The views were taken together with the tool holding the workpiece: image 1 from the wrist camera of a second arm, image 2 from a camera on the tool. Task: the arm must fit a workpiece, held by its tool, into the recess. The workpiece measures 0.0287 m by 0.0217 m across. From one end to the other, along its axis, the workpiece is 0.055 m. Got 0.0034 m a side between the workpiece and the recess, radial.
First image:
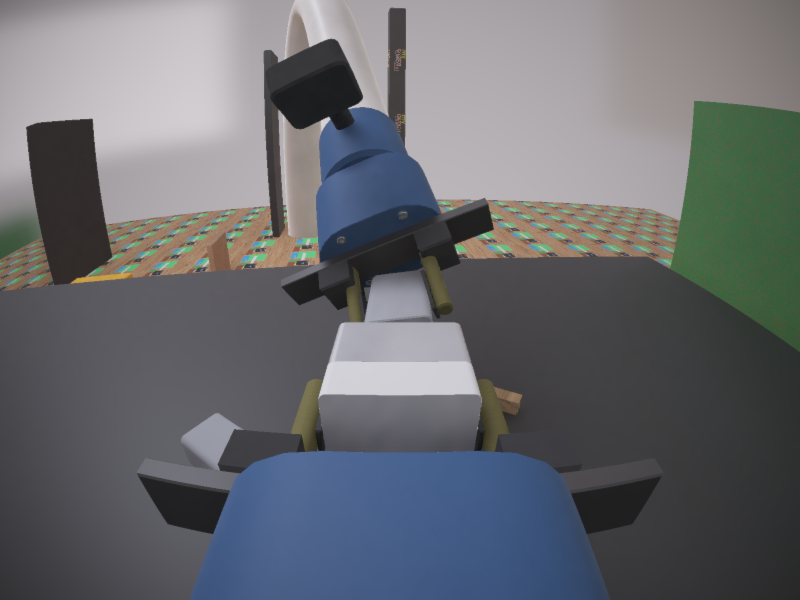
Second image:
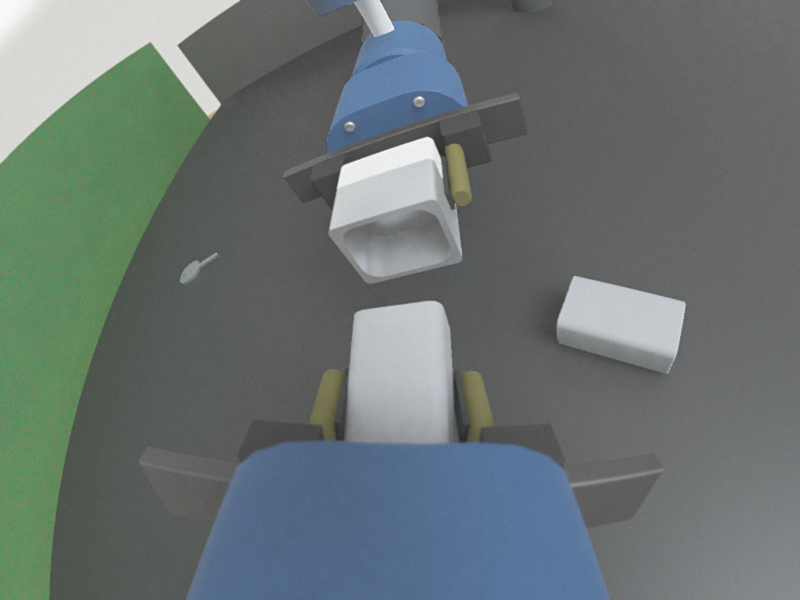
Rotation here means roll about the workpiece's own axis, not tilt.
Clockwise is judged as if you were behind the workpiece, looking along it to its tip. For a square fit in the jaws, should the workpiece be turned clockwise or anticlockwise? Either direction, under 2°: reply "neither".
clockwise
